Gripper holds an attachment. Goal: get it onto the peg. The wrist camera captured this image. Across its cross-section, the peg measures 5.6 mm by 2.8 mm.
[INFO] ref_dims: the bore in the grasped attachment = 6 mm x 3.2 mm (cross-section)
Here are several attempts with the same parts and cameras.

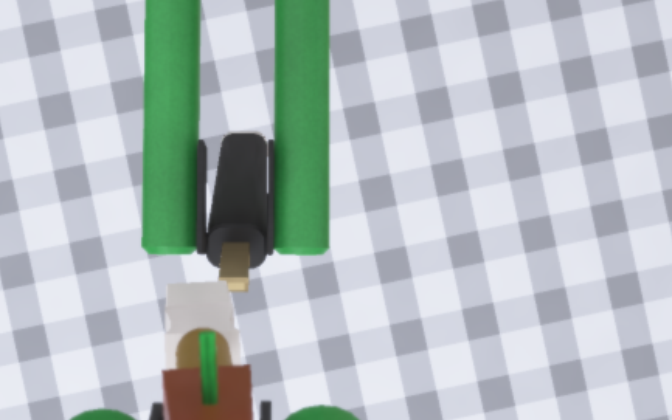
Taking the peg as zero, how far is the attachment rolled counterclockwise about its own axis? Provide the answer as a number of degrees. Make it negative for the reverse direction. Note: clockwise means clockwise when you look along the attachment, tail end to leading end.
2
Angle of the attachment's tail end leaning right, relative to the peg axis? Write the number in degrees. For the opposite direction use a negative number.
4
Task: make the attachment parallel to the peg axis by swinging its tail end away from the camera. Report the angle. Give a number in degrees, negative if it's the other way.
11

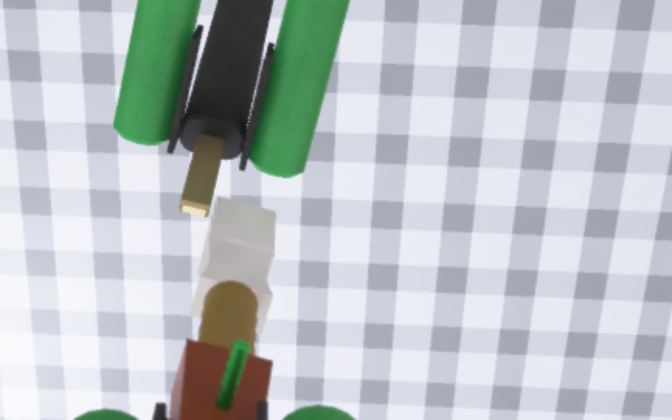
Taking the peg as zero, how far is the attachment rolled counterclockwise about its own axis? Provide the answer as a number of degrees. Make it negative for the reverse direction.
-2
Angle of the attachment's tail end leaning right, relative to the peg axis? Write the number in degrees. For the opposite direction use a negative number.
1
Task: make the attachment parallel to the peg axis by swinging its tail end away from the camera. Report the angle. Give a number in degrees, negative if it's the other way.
22

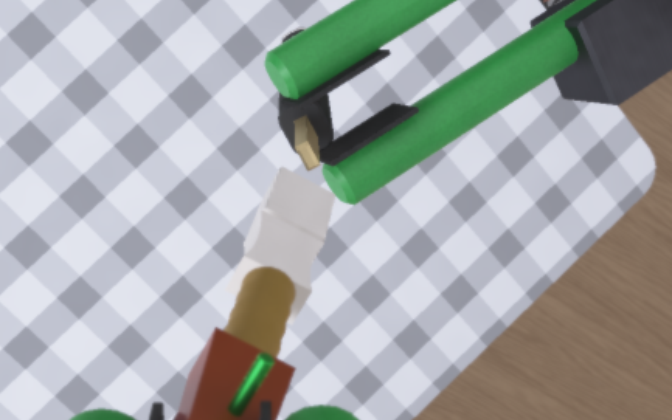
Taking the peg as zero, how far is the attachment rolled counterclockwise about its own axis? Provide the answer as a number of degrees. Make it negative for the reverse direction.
35
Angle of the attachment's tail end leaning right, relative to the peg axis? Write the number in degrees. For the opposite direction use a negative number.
-8
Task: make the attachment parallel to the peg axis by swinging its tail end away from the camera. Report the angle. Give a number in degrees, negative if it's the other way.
-4

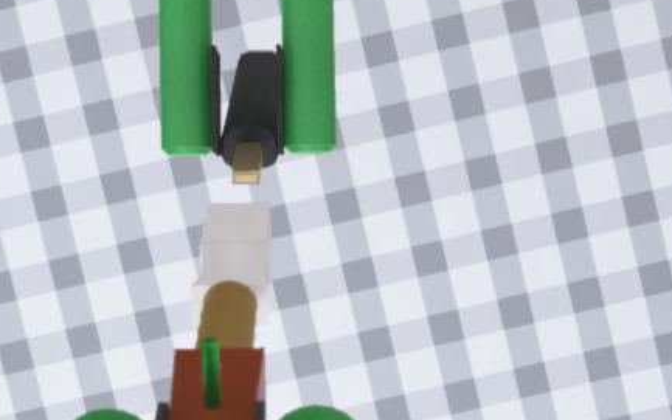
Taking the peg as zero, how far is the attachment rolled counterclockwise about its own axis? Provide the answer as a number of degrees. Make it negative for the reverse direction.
0
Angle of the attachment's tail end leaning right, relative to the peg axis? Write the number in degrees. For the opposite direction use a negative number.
0
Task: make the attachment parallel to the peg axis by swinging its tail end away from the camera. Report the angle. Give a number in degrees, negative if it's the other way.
0

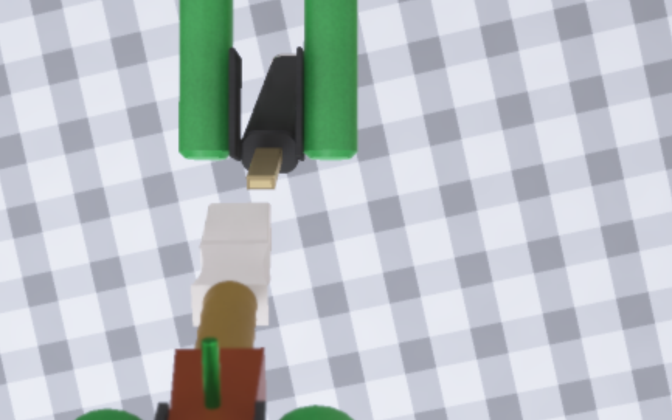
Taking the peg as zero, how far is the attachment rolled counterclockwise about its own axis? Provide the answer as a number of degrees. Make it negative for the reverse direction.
0
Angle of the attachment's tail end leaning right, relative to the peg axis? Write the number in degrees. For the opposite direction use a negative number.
4

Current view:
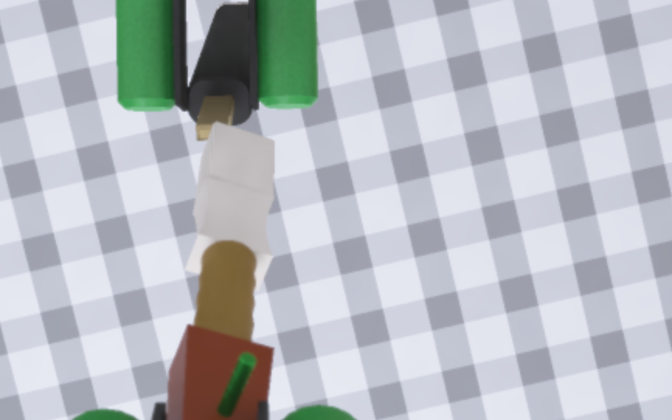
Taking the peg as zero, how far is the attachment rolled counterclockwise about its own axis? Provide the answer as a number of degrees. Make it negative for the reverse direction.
-21
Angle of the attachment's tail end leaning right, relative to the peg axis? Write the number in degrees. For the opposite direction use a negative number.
3
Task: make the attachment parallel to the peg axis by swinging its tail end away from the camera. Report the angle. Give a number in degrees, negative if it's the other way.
-11
